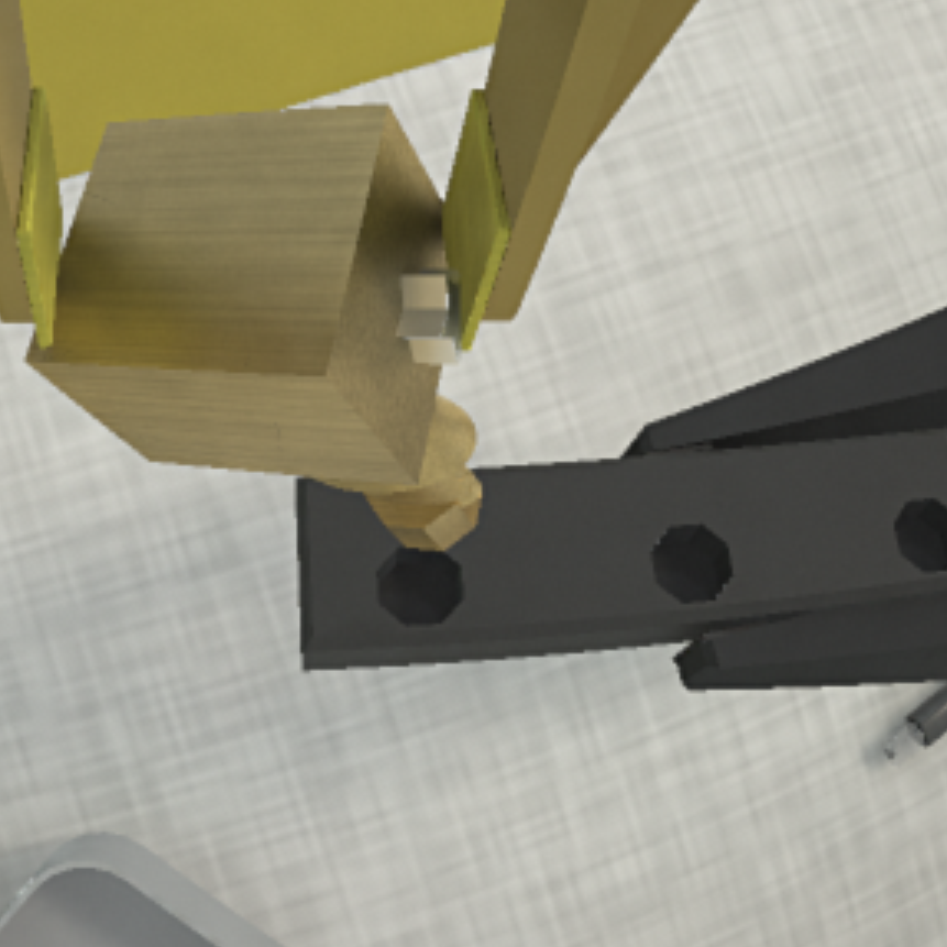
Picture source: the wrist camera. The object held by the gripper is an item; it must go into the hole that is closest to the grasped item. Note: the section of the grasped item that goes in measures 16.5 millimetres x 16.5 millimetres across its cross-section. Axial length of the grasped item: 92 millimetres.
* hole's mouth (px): (420, 584)
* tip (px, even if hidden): (436, 506)
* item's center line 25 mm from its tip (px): (390, 453)
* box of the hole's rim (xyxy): [376, 544, 463, 625]
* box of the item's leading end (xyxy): [392, 464, 480, 549]
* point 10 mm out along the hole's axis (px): (424, 566)
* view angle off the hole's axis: 20.3°
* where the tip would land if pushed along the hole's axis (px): (423, 563)
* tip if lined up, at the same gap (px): (433, 530)
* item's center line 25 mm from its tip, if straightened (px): (449, 444)

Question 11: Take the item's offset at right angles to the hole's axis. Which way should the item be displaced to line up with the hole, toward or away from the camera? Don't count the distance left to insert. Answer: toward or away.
toward

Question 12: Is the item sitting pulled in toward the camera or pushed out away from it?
Pushed out away from the camera, 4.5 mm.

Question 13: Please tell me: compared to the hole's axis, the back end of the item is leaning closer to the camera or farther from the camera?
closer
